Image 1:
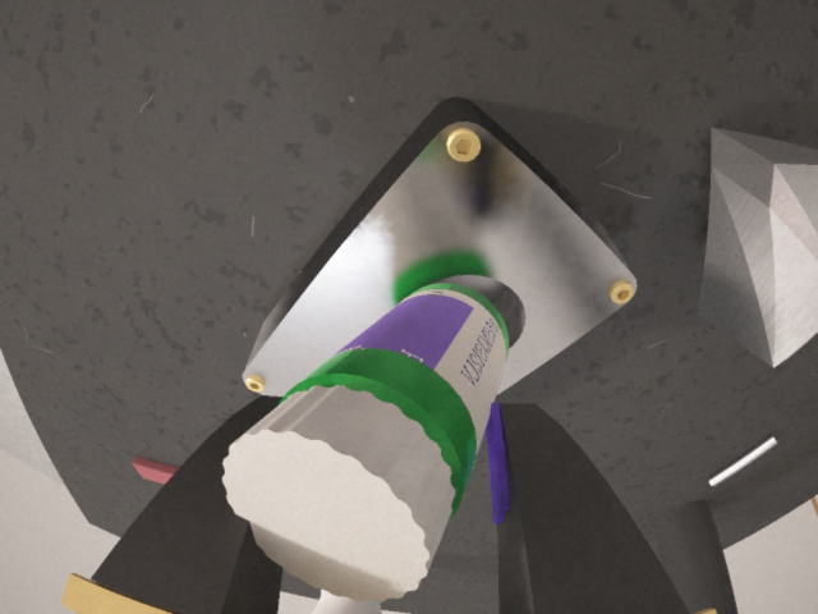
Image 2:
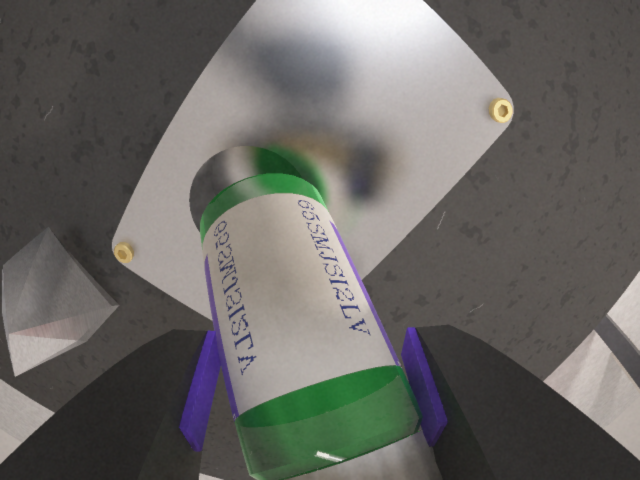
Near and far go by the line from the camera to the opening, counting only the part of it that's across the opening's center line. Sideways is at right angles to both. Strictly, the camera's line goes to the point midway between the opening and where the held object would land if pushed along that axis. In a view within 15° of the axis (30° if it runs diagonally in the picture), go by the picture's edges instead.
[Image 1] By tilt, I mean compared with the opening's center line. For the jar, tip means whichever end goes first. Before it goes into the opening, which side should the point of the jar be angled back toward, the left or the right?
It should be angled back toward the left.
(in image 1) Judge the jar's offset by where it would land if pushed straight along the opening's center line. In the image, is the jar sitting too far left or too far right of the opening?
Left
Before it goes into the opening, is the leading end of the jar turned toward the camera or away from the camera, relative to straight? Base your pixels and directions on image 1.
away
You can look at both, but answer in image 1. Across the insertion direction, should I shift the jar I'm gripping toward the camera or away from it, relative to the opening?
I should shift it away from the camera.
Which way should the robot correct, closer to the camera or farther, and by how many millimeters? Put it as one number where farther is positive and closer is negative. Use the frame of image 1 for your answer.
+1.1 mm
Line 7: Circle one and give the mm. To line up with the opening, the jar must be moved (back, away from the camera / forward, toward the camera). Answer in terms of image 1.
Back, away from the camera, 1.1 mm
